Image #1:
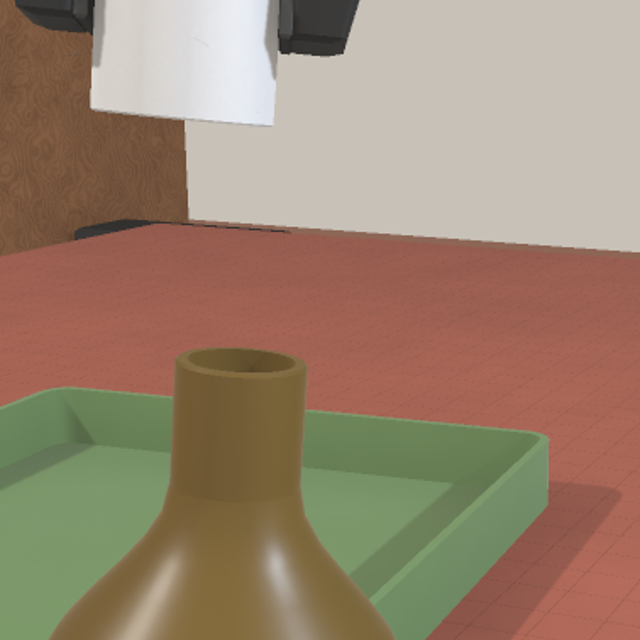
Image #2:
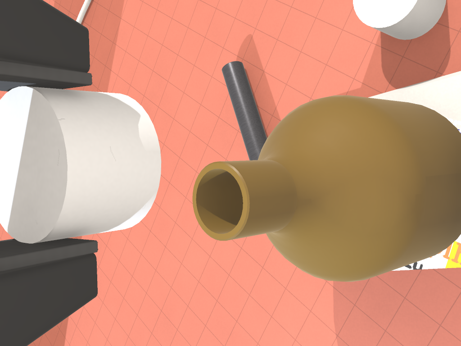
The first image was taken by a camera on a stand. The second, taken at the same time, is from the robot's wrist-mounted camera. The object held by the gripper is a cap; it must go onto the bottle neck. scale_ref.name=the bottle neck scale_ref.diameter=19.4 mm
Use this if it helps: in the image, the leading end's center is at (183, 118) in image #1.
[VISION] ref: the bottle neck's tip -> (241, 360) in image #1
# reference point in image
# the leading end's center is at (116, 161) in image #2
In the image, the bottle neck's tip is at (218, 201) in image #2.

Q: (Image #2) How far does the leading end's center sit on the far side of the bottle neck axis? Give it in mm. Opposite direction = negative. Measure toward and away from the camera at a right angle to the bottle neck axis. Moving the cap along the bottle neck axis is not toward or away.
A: -6.9

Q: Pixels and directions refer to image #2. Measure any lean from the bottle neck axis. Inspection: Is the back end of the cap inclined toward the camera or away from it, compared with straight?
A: The back end is inclined 2.7° toward the camera.

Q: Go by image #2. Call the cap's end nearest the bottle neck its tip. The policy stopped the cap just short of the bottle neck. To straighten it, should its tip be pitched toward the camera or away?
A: Its tip should be pitched toward the camera.

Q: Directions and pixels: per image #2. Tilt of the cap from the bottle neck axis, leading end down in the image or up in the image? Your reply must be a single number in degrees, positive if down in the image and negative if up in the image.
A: -0.6
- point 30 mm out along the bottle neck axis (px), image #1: (252, 156)
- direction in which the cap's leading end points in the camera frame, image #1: [-0.10, 0.98, 0.18]
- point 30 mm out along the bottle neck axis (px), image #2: (116, 212)
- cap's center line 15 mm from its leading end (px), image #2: (45, 164)
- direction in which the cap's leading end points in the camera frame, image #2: [0.65, -0.05, 0.76]
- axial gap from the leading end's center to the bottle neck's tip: 34.1 mm
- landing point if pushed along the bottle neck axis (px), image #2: (236, 158)
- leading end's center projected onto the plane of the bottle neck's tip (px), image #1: (173, 347)
